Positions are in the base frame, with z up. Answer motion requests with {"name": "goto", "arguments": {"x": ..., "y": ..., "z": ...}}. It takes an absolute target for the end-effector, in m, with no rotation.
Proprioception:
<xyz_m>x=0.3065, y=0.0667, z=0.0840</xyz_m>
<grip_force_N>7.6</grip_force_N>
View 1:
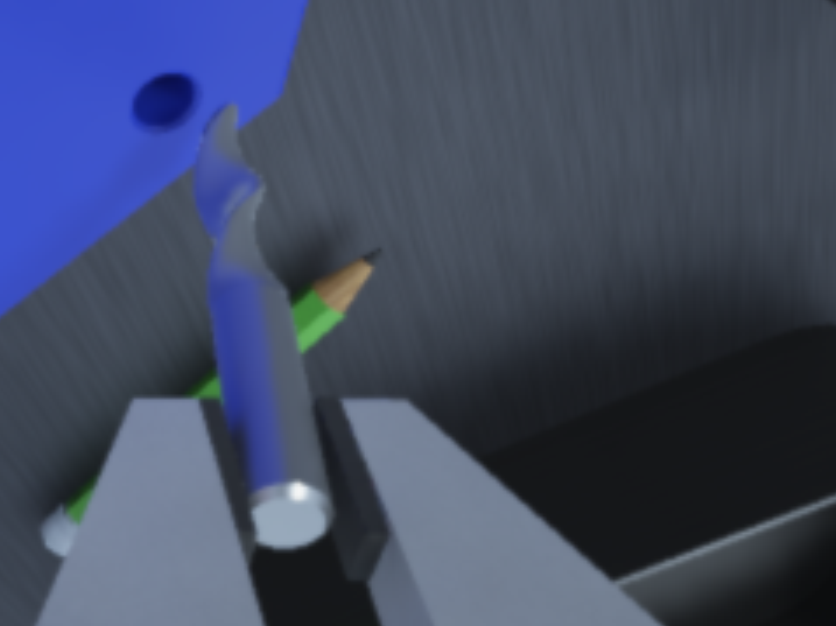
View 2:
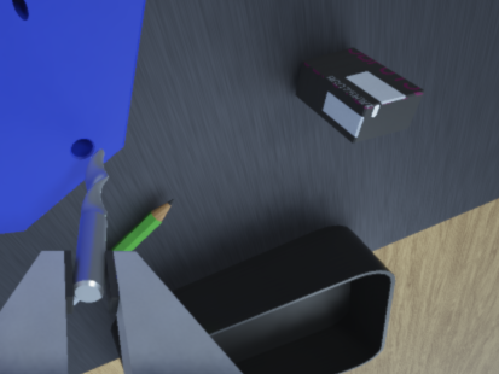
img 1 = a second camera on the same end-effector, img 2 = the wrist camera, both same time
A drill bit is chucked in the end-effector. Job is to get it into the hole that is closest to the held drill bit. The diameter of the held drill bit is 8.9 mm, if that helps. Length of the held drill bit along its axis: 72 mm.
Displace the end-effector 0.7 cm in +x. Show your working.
Now at x=0.3065, y=0.0667, z=0.0840
Move by x=0.0070, y=0.0000, z=0.0000
x: 0.3065 + 0.0070 = 0.3135
y: 0.0667 + 0.0000 = 0.0667
z: 0.0840 + 0.0000 = 0.0840
Answer: {"name": "goto", "arguments": {"x": 0.3135, "y": 0.0667, "z": 0.0840}}
